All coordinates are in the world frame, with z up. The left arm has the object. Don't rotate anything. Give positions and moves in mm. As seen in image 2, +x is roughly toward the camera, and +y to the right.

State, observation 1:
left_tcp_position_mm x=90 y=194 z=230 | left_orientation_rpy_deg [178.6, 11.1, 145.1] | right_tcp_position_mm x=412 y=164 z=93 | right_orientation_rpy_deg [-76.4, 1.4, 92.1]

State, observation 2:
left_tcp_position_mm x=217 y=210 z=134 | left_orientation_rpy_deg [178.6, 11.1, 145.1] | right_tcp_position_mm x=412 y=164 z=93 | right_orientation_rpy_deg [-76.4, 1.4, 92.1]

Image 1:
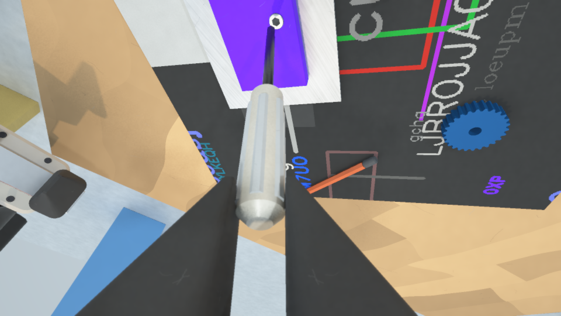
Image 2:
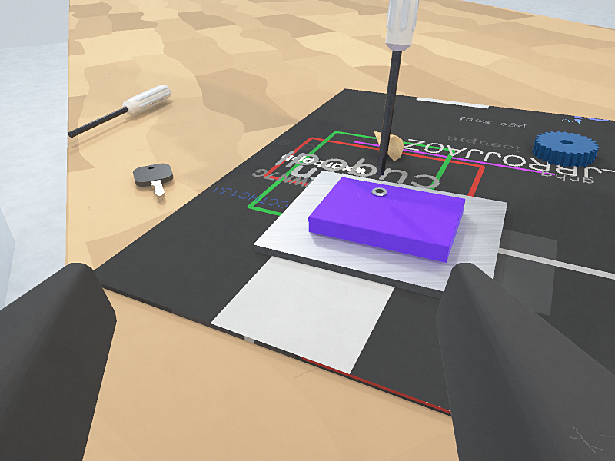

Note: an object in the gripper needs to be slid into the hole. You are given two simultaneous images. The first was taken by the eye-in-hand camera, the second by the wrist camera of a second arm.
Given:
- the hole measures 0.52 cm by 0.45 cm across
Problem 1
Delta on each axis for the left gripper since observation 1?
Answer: x=127 y=16 z=-96
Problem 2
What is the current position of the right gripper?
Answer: x=412 y=164 z=93
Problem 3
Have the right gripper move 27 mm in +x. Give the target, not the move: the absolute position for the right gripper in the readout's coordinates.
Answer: x=439 y=164 z=93
